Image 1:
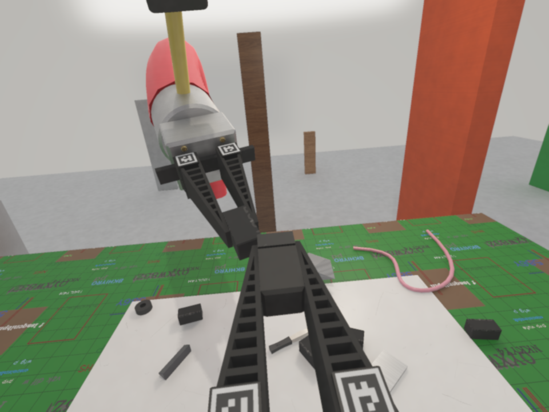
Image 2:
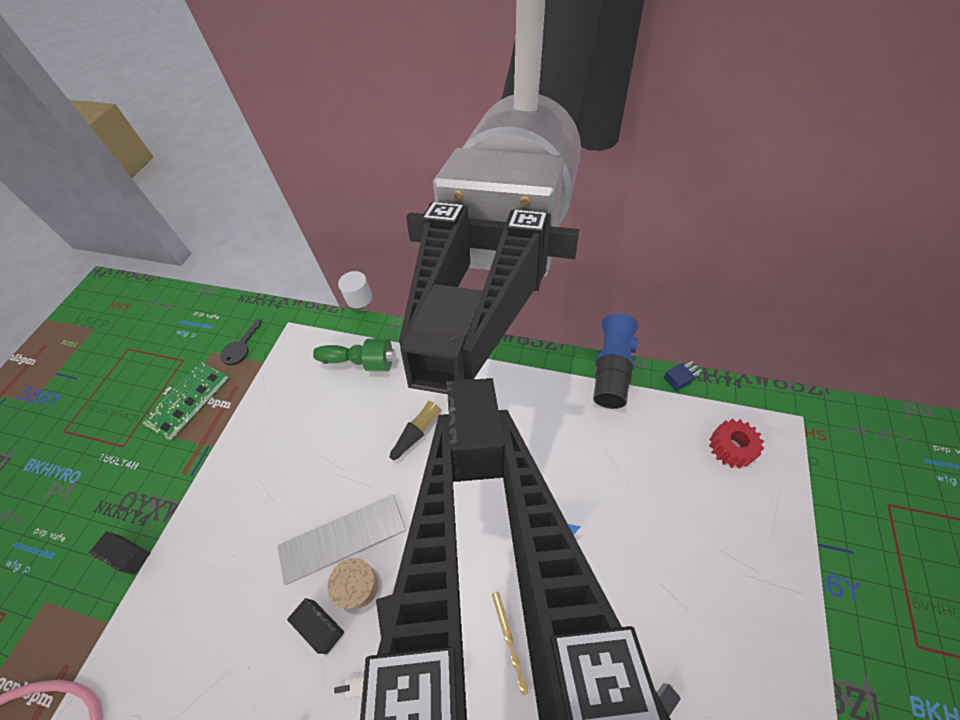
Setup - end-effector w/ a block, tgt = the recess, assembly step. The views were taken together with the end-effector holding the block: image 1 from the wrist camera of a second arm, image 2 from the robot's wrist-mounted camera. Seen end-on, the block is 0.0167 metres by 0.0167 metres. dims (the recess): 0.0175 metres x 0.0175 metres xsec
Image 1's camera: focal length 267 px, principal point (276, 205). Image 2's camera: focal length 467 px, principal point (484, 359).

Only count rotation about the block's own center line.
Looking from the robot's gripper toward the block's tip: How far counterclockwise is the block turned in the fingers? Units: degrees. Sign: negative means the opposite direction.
0

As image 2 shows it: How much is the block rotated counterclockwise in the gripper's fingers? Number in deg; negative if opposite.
0
